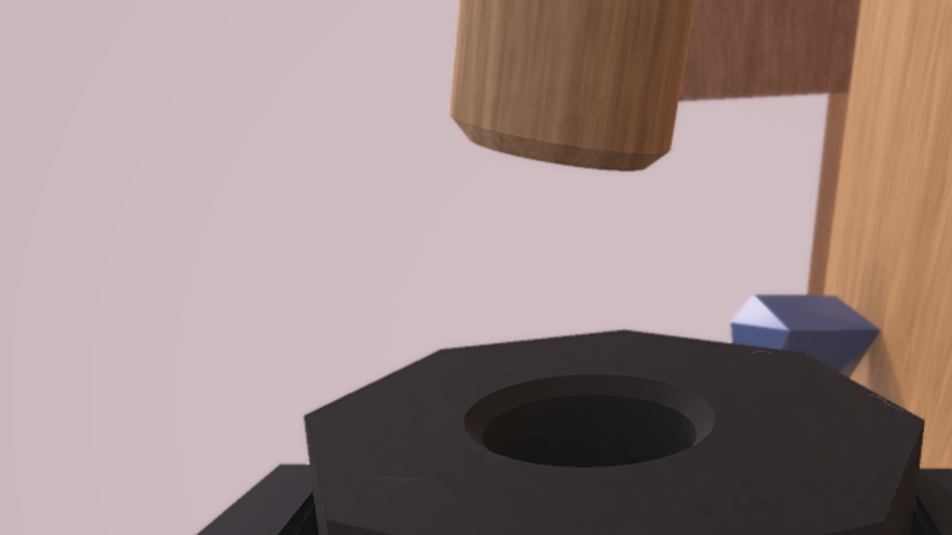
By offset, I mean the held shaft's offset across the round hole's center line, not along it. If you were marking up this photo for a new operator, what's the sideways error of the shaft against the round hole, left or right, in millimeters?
Left, 3 mm
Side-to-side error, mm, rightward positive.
-3 mm
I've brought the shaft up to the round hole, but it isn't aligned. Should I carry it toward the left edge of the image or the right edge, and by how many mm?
The right edge, 3 mm
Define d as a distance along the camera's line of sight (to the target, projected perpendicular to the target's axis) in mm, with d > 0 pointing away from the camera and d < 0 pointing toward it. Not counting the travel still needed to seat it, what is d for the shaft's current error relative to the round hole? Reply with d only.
-5
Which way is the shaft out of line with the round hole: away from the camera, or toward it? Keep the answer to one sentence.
It is out of line toward the camera.
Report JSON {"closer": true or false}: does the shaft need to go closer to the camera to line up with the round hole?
{"closer": false}
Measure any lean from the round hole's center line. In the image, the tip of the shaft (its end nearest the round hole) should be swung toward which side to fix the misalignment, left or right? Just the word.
right
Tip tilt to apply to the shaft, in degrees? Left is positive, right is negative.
-9°
